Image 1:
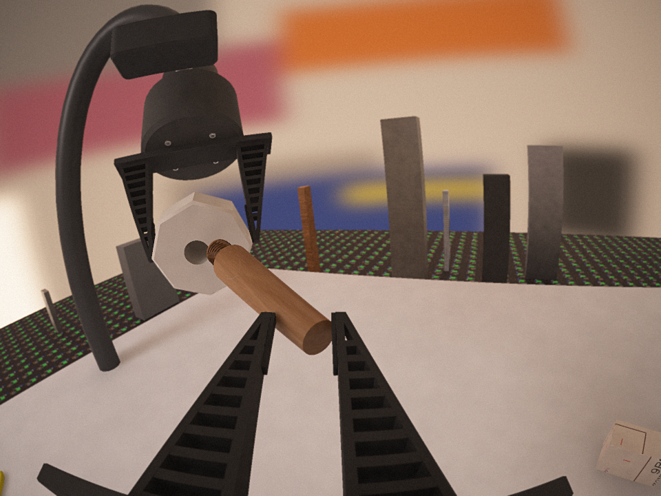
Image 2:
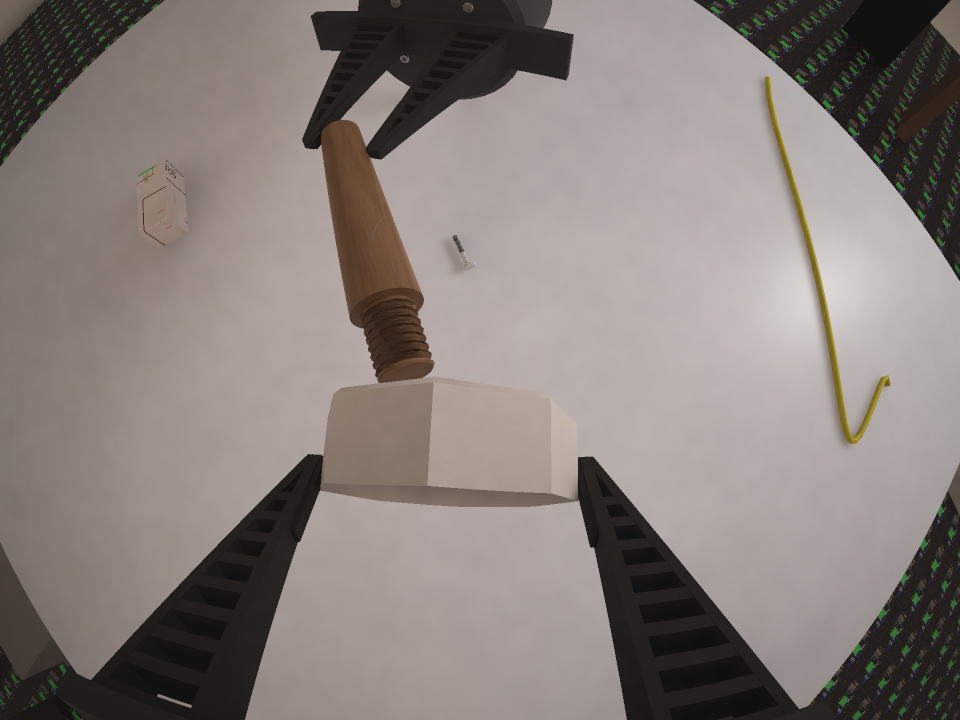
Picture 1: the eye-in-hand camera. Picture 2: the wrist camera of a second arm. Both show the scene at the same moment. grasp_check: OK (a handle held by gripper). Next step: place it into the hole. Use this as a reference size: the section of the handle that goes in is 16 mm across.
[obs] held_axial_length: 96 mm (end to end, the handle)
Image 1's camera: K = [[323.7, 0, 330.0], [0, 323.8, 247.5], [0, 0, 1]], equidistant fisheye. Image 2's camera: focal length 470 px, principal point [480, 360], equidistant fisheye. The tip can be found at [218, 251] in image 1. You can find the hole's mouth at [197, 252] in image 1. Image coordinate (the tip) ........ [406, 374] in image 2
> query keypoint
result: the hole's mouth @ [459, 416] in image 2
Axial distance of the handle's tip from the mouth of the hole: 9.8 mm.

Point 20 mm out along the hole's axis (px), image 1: [195, 268]
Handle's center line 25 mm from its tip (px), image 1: [235, 267]
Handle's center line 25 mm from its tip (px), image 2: [382, 294]
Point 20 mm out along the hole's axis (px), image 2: [463, 344]
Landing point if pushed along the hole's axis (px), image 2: [403, 411]
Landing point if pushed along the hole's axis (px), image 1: [218, 244]
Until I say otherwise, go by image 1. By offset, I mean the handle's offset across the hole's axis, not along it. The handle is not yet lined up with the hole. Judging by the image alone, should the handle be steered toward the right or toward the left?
Toward the left
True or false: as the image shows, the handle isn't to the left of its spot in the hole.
True
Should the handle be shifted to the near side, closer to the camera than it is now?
No
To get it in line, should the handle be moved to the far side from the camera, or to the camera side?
To the far side from the camera, 6 mm.
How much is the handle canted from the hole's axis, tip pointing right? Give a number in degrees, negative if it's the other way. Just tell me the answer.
-20
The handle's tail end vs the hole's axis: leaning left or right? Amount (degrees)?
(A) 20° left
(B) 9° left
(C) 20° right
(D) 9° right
C
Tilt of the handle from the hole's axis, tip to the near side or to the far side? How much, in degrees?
Far side, 6°
